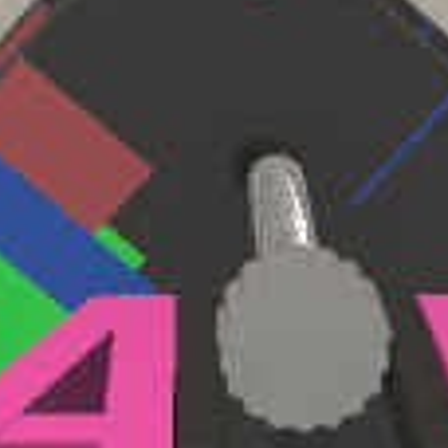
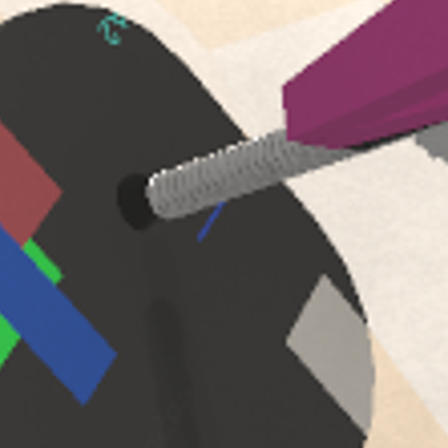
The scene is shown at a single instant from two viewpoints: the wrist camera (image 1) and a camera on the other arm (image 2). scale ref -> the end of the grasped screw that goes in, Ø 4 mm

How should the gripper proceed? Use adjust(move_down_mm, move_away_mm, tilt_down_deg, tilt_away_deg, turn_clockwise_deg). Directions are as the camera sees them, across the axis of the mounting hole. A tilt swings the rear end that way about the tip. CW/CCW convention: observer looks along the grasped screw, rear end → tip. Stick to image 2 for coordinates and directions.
adjust(-0.3, -0.4, 0, 0, 0)
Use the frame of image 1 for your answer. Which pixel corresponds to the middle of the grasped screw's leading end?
(275, 179)
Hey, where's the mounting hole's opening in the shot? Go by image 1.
(267, 169)
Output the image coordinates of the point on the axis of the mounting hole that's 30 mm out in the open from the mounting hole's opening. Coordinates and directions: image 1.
(289, 310)
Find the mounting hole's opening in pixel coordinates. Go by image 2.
(139, 202)
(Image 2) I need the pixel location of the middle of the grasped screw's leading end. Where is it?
(164, 196)
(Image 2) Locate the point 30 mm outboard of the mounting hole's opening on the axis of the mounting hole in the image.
(412, 103)
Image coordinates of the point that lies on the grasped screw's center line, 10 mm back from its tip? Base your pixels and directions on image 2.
(248, 166)
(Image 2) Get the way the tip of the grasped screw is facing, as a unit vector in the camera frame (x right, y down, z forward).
[-0.64, 0.27, 0.72]
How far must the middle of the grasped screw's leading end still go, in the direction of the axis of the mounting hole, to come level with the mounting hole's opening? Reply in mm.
2 mm
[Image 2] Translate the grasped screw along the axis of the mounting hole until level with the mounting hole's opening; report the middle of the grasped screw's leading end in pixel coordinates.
(144, 203)
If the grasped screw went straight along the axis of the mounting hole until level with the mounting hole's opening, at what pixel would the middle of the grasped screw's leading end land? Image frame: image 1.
(274, 170)
